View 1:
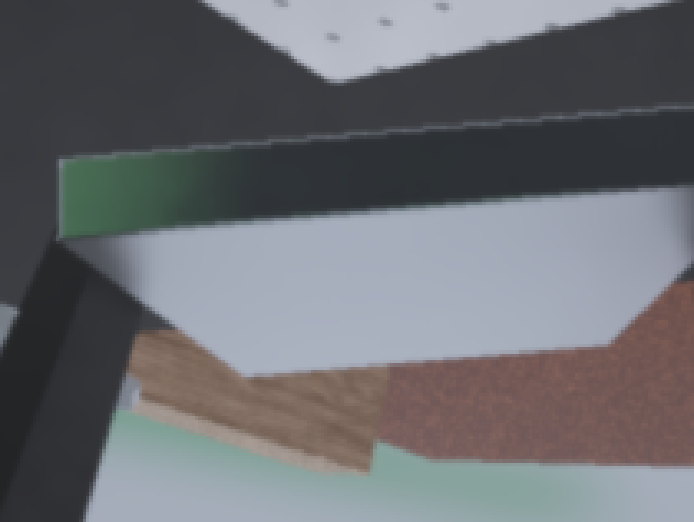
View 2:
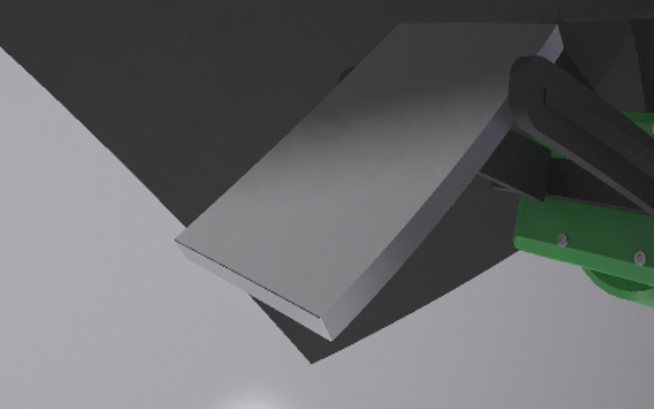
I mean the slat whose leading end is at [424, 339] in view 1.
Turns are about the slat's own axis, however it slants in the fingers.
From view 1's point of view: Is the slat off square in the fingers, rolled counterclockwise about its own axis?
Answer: Yes
